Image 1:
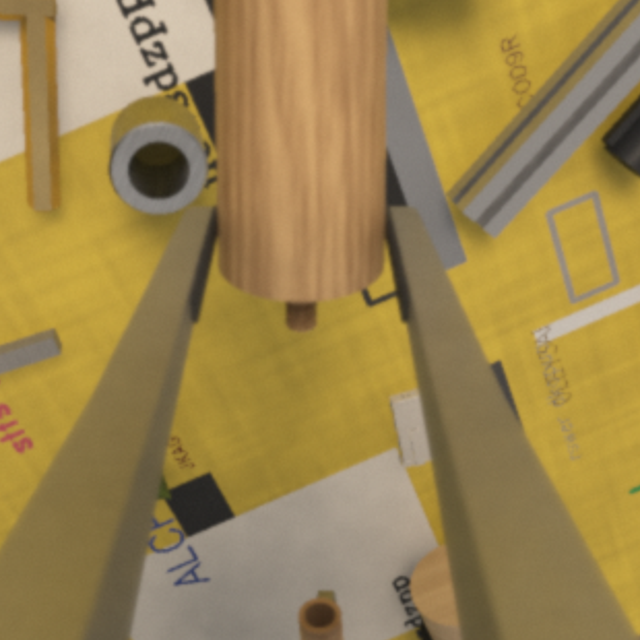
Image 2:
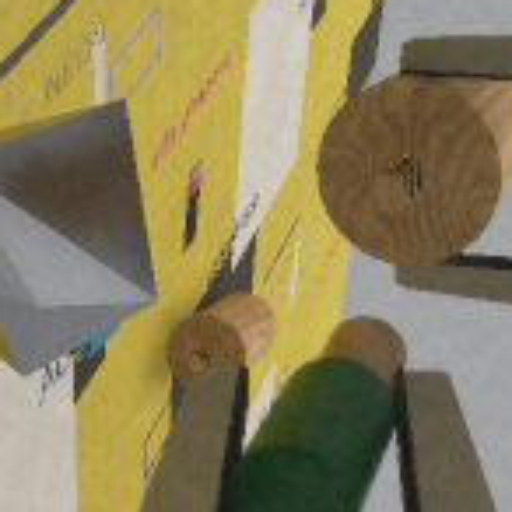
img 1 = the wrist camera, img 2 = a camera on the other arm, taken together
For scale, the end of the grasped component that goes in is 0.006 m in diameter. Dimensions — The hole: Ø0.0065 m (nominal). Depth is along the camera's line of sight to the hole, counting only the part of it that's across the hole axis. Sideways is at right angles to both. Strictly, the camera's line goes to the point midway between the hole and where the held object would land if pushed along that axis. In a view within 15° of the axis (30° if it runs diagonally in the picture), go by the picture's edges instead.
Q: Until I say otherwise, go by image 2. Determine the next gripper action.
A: Swing the grasped component's back end 3.7° left and 2.5° to the near side, pivoting on its tip. Move the grasped component 7.5 mm right and 4.5 mm to the near side. Then push it straight in.
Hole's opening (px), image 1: (319, 614)
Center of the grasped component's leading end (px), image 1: (301, 324)
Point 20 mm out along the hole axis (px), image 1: (313, 538)
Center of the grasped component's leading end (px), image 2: (389, 192)
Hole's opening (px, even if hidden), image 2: (366, 353)
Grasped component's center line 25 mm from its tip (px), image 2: (421, 160)
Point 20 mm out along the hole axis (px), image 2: (398, 291)
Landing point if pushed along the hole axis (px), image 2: (289, 352)
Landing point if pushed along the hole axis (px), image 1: (322, 582)
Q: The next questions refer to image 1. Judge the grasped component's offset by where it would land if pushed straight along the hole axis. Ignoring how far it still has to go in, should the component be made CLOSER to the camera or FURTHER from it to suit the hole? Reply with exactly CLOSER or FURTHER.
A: CLOSER
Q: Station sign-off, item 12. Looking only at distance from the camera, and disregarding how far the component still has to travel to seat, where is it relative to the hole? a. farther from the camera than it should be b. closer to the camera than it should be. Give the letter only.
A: a
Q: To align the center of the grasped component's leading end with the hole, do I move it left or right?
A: Left
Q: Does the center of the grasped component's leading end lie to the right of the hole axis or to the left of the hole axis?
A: Right
